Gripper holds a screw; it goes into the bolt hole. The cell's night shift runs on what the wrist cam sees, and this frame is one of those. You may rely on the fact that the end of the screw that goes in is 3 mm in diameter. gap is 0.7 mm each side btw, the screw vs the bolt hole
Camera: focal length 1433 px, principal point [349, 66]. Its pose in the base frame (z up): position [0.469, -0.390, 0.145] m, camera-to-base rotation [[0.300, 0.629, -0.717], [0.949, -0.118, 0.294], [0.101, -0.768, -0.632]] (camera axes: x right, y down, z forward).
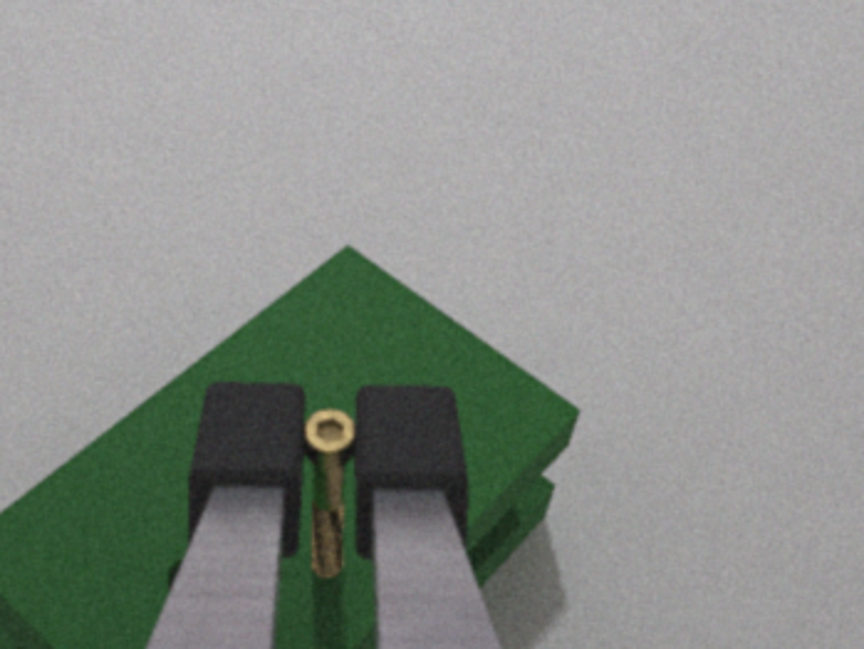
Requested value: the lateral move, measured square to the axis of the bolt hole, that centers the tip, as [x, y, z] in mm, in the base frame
[-1.7, -13.0, 0.0]

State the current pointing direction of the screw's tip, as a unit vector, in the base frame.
[-0.01, 0.09, -1.00]

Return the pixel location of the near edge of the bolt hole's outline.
[187, 601]

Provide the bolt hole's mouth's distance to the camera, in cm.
14.5 cm

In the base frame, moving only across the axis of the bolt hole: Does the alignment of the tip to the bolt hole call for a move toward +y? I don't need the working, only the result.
no

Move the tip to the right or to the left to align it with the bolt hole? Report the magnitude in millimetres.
12.8 mm left

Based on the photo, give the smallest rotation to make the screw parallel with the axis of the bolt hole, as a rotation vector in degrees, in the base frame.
[-5, -1, 0]

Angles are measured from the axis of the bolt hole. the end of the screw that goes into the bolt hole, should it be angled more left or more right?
left

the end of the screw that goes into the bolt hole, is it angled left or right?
right

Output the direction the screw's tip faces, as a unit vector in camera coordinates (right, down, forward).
[-0.02, 0.75, 0.67]

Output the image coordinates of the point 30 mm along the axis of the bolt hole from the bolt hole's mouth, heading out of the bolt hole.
[202, 381]

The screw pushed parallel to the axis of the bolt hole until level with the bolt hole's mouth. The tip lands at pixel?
[326, 565]

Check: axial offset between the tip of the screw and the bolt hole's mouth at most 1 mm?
yes

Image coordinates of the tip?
[327, 564]

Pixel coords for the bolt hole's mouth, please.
[190, 580]

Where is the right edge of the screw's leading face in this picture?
[342, 565]

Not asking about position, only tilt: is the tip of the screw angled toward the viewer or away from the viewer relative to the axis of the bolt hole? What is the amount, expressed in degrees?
3° away

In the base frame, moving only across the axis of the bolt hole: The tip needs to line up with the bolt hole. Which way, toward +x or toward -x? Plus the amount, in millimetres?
1.7 mm -x

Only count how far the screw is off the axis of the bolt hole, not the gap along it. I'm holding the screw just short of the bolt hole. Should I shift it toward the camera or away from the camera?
I should shift it toward the camera.

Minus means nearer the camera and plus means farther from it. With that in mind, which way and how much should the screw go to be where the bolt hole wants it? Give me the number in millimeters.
-3.0 mm
